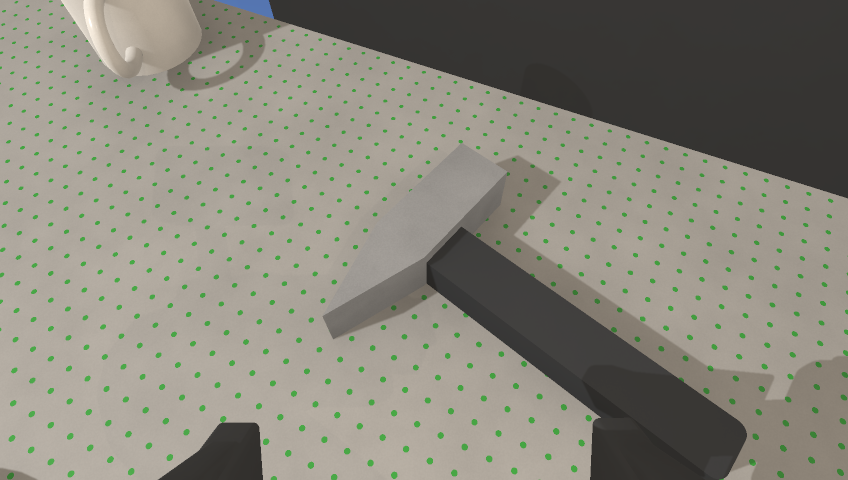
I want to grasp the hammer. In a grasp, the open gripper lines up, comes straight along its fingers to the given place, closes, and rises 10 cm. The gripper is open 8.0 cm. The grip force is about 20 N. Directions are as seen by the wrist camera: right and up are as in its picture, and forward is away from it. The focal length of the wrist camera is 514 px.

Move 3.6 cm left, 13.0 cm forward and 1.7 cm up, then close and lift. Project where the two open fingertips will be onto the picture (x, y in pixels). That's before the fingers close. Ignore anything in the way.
(273, 312) and (433, 310)

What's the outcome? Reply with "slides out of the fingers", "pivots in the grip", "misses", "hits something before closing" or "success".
pivots in the grip

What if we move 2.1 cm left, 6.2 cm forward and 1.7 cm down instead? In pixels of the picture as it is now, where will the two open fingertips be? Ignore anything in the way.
(259, 434) and (478, 431)

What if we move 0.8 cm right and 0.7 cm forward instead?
(301, 448) and (612, 444)

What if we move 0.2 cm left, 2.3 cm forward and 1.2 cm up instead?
(280, 382) and (558, 379)

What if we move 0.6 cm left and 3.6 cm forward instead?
(278, 411) and (532, 408)
